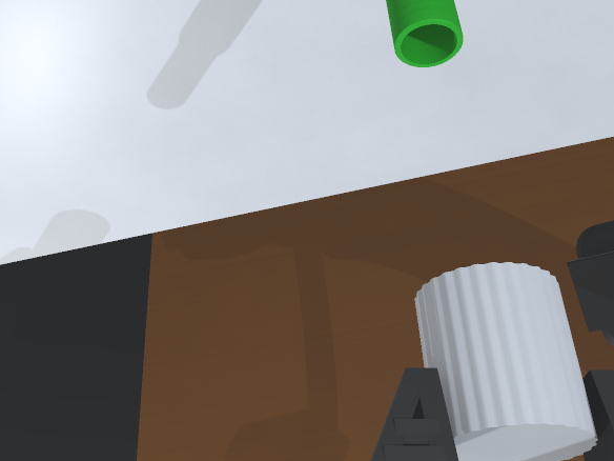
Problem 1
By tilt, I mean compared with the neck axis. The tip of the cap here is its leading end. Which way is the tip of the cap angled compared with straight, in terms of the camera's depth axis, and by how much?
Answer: Toward the camera, 4°
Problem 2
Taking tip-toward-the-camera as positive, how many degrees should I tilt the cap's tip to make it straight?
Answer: -4 degrees
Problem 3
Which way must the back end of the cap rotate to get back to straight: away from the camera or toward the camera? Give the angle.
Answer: Toward the camera, 4°
